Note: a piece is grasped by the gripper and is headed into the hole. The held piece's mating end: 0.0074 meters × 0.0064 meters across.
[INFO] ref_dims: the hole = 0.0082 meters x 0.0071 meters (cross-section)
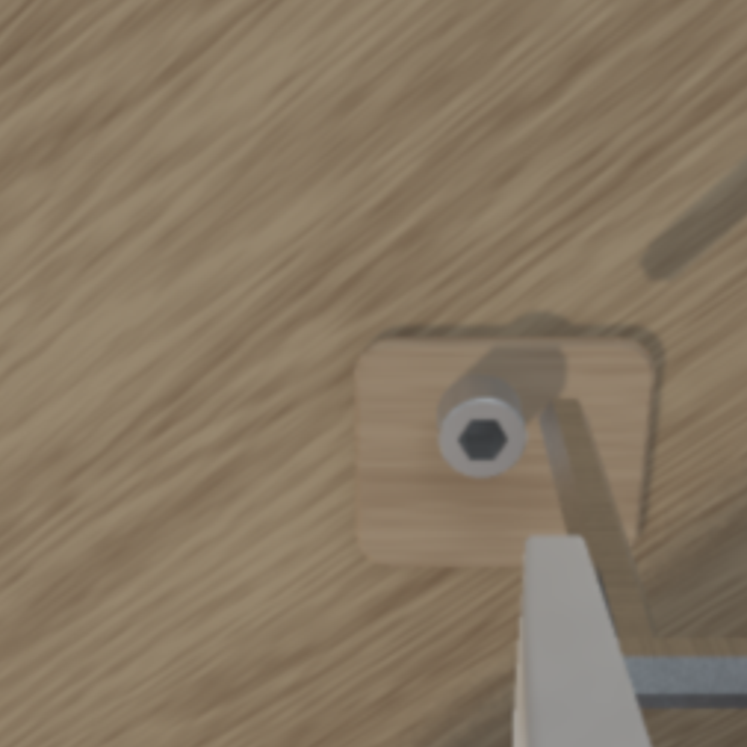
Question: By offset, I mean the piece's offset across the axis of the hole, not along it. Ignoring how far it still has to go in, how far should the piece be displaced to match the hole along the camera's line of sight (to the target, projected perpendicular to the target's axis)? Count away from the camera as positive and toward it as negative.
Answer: +5.1 mm
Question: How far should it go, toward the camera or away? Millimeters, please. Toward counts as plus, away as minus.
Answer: -5.1 mm
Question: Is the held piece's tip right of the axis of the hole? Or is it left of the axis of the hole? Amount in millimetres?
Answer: right, 12.5 mm
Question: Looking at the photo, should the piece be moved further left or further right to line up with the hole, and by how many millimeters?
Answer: Further left, 12.5 mm
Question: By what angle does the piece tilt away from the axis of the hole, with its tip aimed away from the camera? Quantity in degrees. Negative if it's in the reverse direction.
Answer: 1
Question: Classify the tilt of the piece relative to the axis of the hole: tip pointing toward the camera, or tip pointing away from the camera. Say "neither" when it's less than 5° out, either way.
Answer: neither
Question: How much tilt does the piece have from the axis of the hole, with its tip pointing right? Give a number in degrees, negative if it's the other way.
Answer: 0
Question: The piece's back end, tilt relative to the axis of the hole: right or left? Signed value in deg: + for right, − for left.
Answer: 0
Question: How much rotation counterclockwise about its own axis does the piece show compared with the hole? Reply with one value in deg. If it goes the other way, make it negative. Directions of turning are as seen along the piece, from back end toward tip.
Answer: 0
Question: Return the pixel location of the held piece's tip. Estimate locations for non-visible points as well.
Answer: (562, 417)
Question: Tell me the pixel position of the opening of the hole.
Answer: (482, 439)
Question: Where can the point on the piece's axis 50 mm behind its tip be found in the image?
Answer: (613, 594)
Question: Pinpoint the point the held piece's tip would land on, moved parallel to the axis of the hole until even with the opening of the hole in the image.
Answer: (556, 393)
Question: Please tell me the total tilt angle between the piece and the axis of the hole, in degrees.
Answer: 1°
